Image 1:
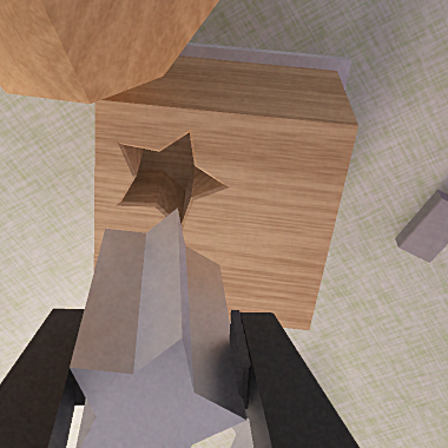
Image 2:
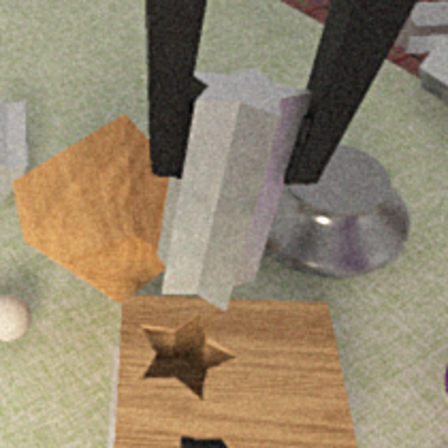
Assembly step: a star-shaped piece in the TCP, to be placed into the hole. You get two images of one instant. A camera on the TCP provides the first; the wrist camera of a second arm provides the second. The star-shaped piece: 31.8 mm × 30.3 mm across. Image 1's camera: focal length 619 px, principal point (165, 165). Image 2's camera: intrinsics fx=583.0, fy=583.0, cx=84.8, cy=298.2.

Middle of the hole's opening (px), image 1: (167, 180)
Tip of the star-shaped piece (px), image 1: (156, 263)
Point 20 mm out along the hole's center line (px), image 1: (160, 214)
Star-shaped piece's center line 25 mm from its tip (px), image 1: (154, 312)
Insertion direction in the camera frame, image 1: [0.10, -0.49, 0.87]
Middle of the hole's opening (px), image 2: (184, 352)
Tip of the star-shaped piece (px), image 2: (201, 276)
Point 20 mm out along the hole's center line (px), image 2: (189, 323)
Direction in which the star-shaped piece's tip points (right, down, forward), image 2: [-0.05, 0.75, 0.66]
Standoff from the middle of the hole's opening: 45 mm
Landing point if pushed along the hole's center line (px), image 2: (188, 351)
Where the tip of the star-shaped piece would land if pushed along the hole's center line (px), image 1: (172, 178)
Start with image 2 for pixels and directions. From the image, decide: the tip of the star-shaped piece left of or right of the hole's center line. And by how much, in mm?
Right, 2 mm
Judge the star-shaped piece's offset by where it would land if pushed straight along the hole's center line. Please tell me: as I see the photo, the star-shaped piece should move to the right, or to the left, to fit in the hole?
To the left
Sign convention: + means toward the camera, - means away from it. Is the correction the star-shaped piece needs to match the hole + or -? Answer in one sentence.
The correction is +.
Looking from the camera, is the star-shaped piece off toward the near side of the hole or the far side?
Far side
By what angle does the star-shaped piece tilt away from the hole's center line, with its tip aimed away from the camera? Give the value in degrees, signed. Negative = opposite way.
-13
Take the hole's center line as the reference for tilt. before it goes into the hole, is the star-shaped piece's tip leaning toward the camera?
yes
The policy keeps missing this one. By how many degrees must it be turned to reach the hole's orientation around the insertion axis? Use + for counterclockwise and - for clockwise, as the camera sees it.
-3°
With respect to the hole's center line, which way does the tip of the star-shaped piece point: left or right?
Left
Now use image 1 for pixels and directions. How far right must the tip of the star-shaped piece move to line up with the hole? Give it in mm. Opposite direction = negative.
-2
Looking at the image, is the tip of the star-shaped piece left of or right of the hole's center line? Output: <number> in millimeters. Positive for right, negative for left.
+2
